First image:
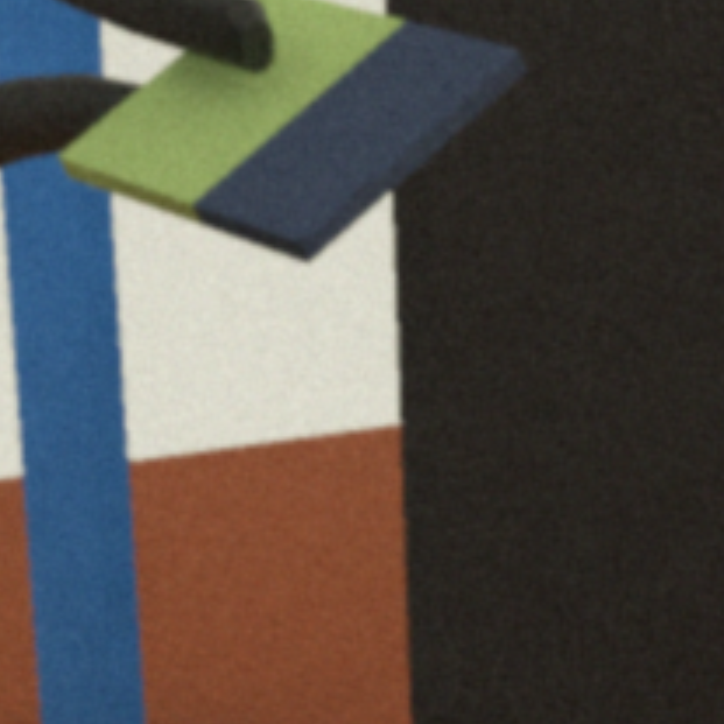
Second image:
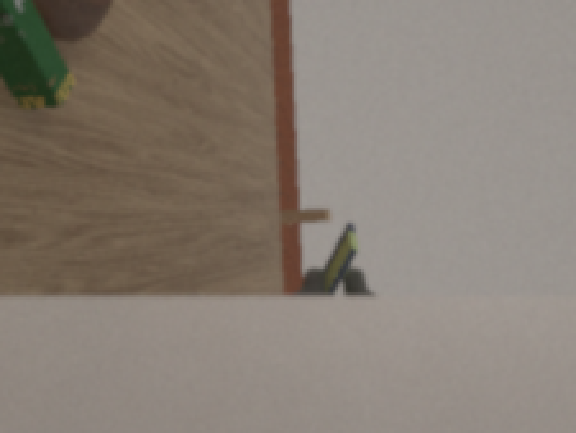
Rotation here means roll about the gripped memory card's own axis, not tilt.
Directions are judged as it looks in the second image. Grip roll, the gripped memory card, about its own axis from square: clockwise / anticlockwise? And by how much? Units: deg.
27° clockwise
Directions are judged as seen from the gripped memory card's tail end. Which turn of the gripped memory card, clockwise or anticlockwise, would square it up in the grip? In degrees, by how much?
27° anticlockwise
